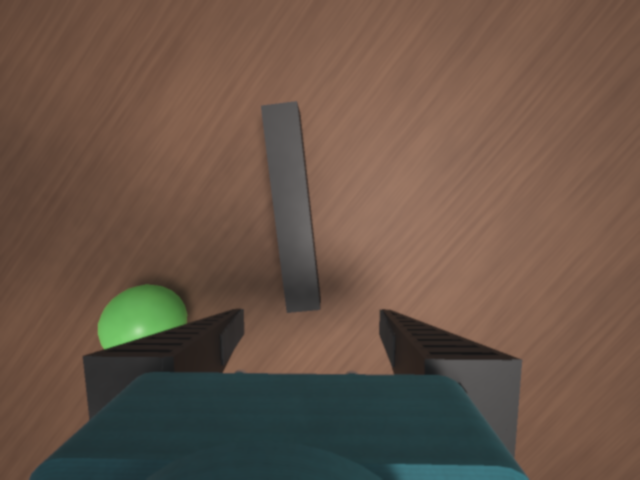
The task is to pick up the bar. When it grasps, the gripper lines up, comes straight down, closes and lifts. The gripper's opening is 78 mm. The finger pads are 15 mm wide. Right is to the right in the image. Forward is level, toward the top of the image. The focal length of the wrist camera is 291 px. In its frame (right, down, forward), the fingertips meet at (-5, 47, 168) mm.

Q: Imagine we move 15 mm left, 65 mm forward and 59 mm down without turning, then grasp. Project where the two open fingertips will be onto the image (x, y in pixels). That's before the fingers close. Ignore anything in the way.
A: (243, 208) and (346, 207)

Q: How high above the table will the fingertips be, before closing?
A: 19 mm

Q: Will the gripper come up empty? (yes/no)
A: no

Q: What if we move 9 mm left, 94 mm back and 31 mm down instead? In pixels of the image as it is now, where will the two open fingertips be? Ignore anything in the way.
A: (248, 428) and (355, 430)

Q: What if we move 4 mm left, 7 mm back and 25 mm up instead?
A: (223, 354) and (380, 355)

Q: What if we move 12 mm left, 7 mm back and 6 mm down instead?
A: (228, 328) and (357, 328)

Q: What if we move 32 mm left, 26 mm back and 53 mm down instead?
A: (224, 326) and (324, 326)

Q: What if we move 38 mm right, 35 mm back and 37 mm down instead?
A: (312, 348) and (422, 349)
